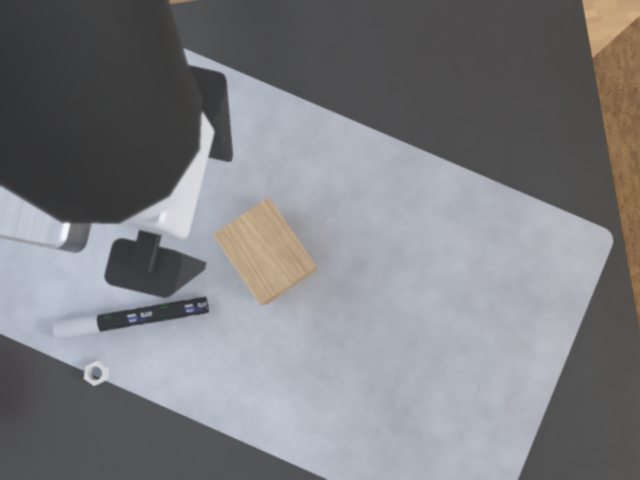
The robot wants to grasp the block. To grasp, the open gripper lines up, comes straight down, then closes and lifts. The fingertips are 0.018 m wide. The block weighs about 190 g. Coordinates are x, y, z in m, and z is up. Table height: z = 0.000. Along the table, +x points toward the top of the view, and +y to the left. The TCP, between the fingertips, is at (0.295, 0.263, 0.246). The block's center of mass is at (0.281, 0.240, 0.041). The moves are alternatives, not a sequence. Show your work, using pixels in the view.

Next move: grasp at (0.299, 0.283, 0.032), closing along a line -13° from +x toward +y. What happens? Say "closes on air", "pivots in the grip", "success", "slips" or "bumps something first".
Open fingertips: (211, 269) and (228, 201)
Their height above the table: 0.032 m
Way in: clear.
The fingers overlap it by 0.050 m from their tips.
They meet a corner or a slope.
That's too steep for friction to hold.
Answer: slips

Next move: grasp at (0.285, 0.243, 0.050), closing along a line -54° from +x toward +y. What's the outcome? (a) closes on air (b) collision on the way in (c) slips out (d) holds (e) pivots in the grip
Open fingertips: (234, 269) and (292, 227)
Their height above the table: 0.050 m
Way in: clear.
The fingers overlap it by 0.032 m from their tips.
Width at the pads: 0.056 m
Once gripped, the pads press on it head-on.
Weight: about 190 g
Center of mass: (268, 253), 0.005 m horizontally from the middle of where it's gripped
The pads can hold that.
Answer: d
